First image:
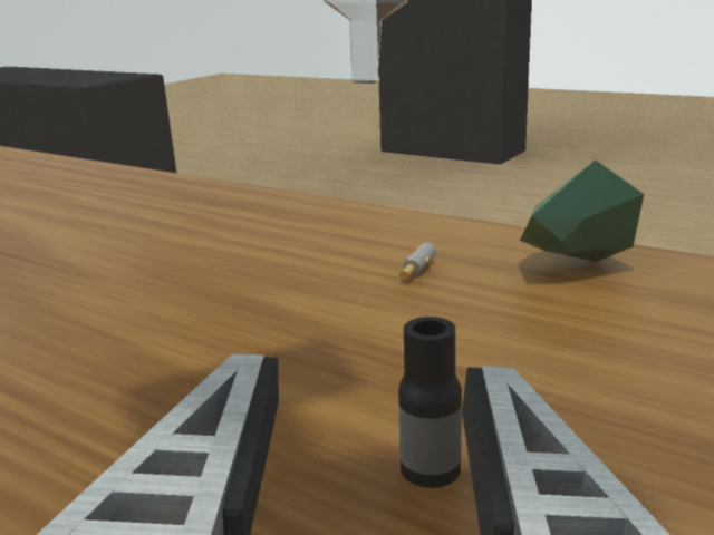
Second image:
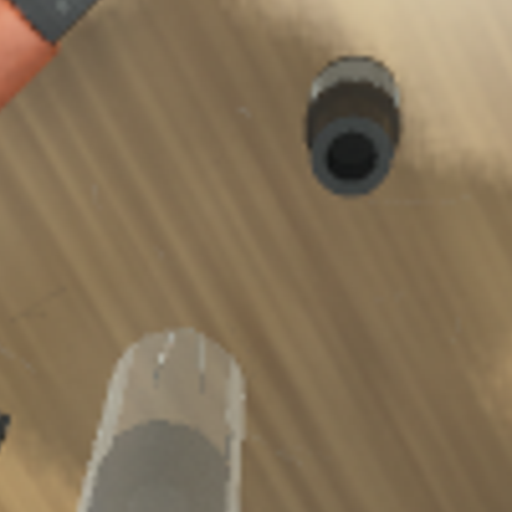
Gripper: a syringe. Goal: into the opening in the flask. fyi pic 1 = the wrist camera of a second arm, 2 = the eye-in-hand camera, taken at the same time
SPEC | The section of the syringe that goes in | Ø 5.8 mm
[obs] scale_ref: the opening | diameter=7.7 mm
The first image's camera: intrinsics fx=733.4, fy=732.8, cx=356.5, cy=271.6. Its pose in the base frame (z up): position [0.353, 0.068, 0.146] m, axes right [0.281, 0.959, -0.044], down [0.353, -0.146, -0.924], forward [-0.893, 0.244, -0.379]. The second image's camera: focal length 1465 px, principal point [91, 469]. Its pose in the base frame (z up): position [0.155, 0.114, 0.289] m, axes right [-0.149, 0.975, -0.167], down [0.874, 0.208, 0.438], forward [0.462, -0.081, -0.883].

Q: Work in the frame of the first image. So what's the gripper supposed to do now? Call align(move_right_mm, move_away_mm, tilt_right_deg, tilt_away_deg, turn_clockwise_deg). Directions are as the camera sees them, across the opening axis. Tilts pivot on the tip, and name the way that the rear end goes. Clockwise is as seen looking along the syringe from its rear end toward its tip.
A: align(12.2, 16.1, -3, -1, 0)
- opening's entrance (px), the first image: [429, 327]
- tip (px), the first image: [364, 82]
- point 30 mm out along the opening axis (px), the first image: [428, 204]
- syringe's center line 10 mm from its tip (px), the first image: [365, 24]
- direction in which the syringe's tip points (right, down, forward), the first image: [-0.01, 0.93, 0.37]
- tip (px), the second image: [185, 345]
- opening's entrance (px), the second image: [351, 157]
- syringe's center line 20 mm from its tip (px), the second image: [173, 416]
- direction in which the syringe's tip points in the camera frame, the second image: [0.12, -0.45, 0.89]
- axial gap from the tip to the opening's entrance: 59 mm
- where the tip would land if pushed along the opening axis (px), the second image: [227, 207]
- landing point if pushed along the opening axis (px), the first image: [375, 362]
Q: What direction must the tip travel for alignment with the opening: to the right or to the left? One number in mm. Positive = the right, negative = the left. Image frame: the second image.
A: 17
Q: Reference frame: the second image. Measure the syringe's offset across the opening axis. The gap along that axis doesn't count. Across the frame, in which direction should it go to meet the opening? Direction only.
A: right
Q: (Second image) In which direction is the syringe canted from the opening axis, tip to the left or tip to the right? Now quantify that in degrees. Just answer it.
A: 3 deg left
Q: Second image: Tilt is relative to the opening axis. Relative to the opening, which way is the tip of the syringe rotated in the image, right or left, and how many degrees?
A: Left, 3 degrees
